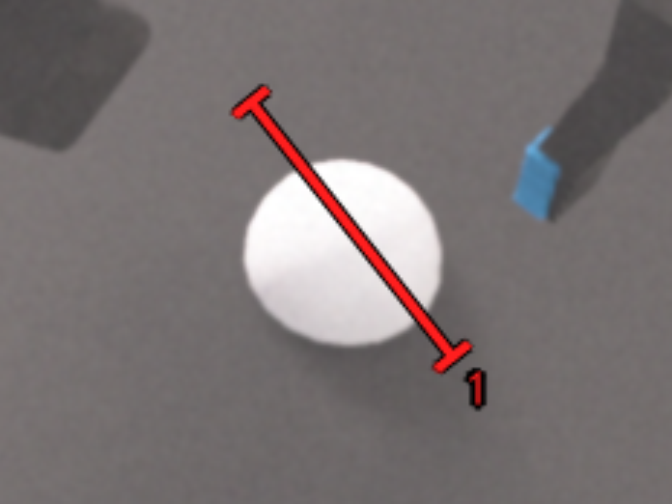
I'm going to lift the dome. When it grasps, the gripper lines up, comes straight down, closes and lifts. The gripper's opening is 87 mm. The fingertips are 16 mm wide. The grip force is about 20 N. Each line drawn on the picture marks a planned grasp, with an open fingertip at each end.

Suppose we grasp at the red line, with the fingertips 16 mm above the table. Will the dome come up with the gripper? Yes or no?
No
